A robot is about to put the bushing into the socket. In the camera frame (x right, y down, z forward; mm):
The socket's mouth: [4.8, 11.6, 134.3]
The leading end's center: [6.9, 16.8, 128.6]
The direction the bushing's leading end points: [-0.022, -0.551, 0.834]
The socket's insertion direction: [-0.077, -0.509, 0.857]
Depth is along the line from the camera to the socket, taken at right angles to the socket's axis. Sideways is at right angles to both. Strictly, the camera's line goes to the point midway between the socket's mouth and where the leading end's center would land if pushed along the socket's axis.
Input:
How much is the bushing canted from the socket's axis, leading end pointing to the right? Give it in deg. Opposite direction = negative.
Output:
4

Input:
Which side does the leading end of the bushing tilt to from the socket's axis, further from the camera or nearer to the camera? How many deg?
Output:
2 deg nearer

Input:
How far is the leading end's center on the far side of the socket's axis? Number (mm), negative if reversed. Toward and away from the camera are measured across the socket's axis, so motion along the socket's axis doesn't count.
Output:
2

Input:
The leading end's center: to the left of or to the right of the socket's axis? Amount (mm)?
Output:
1 mm right
